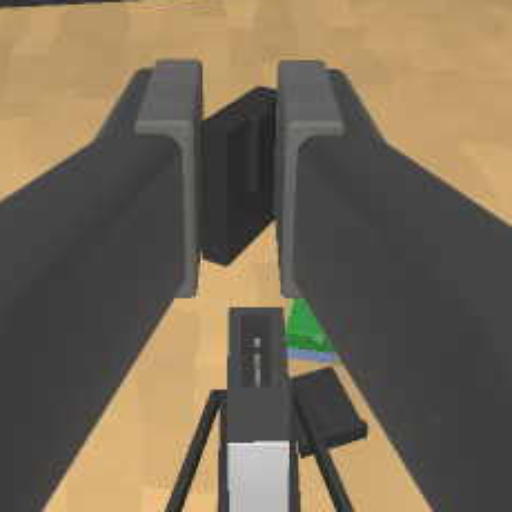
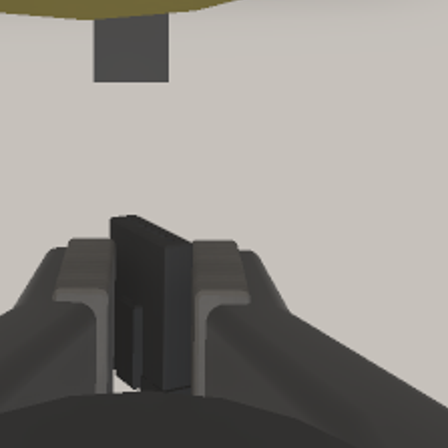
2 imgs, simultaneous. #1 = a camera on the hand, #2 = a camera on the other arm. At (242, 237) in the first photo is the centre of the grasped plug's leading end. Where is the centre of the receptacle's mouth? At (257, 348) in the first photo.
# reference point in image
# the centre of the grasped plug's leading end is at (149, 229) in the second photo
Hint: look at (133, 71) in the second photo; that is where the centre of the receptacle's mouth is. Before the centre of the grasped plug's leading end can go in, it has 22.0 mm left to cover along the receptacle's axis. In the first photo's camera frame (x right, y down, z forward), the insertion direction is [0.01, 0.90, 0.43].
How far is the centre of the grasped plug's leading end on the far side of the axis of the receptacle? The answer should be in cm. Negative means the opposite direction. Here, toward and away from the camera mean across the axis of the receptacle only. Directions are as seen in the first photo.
-0.1
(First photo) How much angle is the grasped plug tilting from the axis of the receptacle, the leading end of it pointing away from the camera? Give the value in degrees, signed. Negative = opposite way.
-1
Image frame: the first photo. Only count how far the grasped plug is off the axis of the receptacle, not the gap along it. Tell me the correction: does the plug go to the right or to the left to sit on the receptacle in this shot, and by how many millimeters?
To the right, 2 millimeters
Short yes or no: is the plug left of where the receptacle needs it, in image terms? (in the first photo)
Yes
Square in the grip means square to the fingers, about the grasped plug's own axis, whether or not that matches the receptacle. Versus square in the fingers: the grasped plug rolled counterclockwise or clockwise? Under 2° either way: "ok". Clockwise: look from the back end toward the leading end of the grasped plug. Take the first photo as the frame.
clockwise
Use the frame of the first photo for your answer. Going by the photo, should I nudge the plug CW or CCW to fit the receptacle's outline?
Nudge it 29° CCW.
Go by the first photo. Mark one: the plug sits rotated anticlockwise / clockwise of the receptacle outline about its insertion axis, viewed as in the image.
clockwise
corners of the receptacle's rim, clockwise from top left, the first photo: (241, 315), (271, 314), (275, 386), (241, 386)
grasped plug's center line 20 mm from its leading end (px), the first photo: (243, 116)
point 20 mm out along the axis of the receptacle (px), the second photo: (133, 214)
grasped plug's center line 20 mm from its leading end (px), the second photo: (147, 371)
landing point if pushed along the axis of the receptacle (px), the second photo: (149, 72)
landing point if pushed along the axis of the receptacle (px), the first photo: (243, 350)
